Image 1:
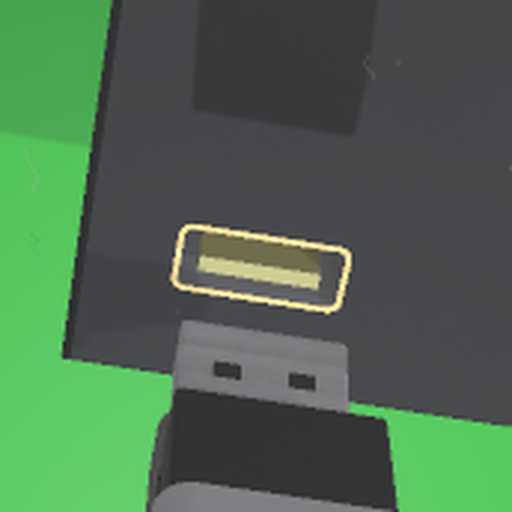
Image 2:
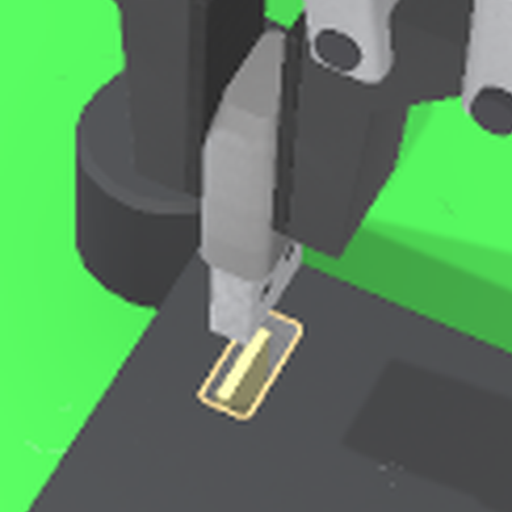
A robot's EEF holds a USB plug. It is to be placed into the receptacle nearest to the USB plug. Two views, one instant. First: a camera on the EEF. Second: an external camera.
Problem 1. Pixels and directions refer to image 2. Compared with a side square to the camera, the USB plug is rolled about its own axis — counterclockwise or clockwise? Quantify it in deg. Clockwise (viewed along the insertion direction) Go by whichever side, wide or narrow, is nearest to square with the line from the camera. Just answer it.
24° clockwise
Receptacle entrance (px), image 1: (261, 268)
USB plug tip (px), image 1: (259, 355)
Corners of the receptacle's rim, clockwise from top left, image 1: (186, 227), (347, 253), (334, 308), (175, 283)
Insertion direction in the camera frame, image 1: [0.03, -0.56, 0.83]
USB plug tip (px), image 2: (255, 295)
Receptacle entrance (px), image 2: (251, 362)
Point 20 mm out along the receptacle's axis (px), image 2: (258, 247)
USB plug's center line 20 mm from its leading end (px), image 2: (263, 176)
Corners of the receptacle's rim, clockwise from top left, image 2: (256, 308), (300, 327), (245, 417), (201, 397)
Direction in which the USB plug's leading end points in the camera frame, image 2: [-0.05, 0.64, 0.77]
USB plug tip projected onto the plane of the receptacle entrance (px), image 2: (251, 362)
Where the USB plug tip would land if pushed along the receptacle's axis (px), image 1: (261, 268)
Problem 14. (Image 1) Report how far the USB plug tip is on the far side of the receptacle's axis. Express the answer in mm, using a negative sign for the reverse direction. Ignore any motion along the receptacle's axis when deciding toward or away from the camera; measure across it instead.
0.0
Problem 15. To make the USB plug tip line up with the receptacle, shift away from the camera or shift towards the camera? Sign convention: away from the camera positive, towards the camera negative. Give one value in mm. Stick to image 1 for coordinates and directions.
0.0
